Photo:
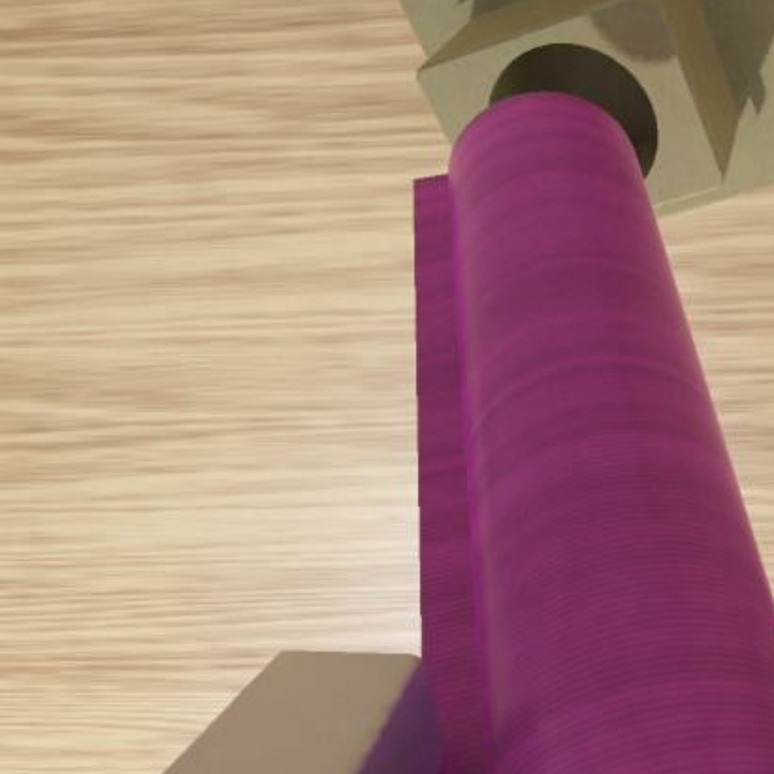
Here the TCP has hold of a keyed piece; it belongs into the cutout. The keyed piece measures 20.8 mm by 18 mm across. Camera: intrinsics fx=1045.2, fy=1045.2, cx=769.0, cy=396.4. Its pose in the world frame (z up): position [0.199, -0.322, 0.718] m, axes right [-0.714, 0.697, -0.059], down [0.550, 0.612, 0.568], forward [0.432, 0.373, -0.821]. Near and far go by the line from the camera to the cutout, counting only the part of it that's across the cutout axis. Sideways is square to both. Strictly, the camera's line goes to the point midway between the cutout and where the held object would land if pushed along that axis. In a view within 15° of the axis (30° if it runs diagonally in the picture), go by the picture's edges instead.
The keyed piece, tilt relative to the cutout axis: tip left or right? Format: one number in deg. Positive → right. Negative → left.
-20

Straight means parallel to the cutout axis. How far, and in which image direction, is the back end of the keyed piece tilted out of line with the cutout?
20° to the right

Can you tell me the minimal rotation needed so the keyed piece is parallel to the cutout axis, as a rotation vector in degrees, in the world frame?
[19, 6, 0]

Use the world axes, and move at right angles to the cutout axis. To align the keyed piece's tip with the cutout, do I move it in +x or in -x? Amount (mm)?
0 mm

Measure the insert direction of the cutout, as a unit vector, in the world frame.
[0.00, 0.00, -1.00]

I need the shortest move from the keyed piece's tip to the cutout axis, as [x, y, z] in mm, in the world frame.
[-0.1, 0.0, 0.0]

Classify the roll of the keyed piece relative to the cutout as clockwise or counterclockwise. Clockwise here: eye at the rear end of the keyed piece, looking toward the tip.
clockwise

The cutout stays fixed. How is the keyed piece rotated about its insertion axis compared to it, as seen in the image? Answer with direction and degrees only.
clockwise 15 degrees
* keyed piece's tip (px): (544, 175)
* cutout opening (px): (573, 130)
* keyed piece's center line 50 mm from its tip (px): (622, 591)
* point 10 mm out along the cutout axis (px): (551, 166)
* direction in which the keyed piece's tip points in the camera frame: [-0.25, -0.67, 0.70]
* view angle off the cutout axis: 24°
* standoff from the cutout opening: 12 mm
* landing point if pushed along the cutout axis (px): (572, 130)
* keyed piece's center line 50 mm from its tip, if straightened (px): (338, 521)
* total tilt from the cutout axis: 20°
